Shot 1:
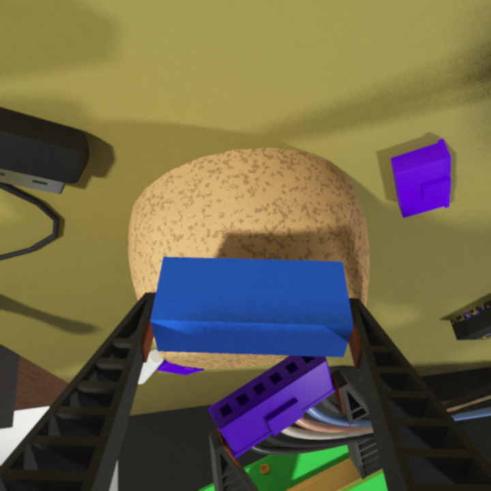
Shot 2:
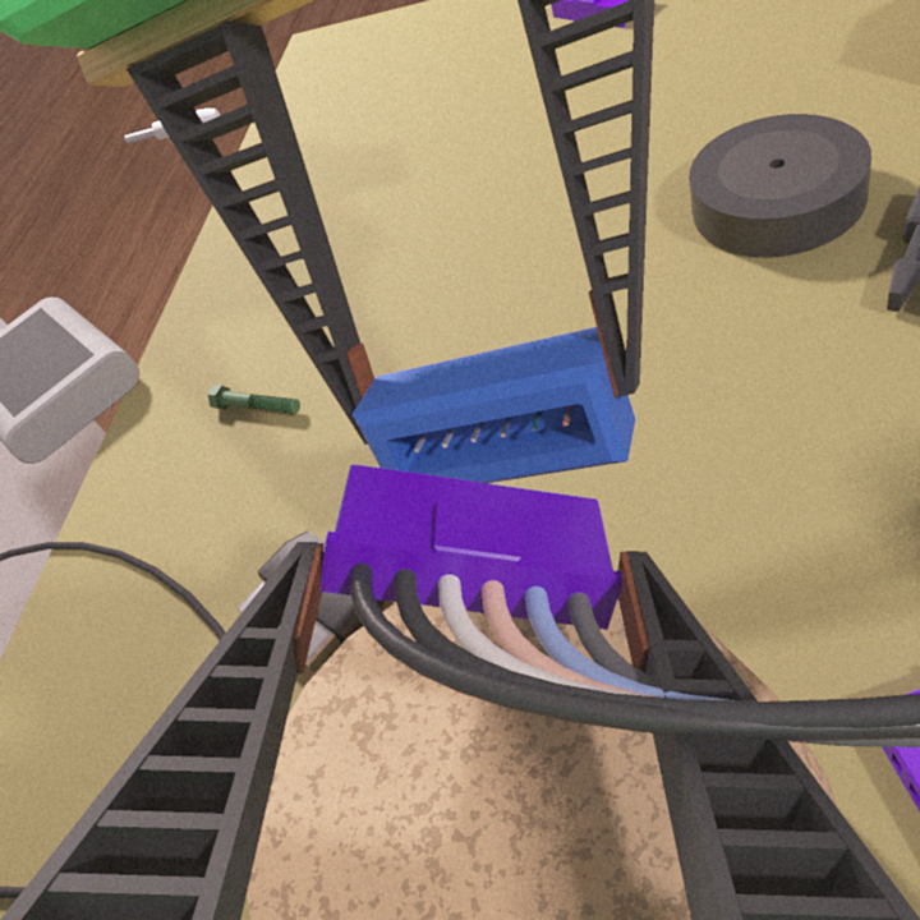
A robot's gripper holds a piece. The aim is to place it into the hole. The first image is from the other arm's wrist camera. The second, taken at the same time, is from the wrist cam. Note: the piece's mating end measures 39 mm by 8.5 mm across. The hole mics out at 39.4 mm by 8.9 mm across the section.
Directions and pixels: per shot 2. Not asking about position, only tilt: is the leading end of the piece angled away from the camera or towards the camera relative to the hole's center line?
away
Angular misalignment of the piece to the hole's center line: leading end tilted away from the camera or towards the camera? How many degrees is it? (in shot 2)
away, 10°
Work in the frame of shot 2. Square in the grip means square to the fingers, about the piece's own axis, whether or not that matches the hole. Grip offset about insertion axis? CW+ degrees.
+8°
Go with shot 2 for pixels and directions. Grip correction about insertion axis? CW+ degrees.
-8°
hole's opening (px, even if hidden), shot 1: (253, 325)
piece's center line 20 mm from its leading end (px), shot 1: (280, 412)
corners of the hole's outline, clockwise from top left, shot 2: (383, 440), (582, 402), (597, 444), (402, 477)
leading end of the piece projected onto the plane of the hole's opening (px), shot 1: (272, 339)
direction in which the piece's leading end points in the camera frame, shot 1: [-0.25, -0.69, -0.68]
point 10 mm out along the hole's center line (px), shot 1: (252, 345)
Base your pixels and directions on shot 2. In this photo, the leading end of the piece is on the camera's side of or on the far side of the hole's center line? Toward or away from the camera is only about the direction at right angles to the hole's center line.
camera's side
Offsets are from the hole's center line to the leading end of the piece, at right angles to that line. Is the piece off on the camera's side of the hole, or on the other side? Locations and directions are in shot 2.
the camera's side
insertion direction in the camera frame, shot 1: [0.01, -0.70, -0.72]
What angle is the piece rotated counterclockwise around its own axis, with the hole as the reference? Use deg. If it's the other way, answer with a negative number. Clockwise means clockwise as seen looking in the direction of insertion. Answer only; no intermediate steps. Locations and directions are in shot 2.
-30
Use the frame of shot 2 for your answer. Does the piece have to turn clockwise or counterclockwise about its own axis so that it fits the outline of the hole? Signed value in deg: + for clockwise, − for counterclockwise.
-30
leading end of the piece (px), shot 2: (471, 503)
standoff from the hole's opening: 0.0242 m
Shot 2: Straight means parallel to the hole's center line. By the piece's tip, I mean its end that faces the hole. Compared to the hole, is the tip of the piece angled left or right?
Left.
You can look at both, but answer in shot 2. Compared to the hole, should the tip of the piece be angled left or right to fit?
Right.
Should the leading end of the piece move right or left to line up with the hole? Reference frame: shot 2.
left
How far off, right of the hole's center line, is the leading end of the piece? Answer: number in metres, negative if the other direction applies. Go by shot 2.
0.0015
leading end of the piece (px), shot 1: (267, 383)
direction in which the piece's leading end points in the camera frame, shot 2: [0.02, -0.52, 0.85]
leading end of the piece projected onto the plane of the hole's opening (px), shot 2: (504, 418)
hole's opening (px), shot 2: (486, 442)
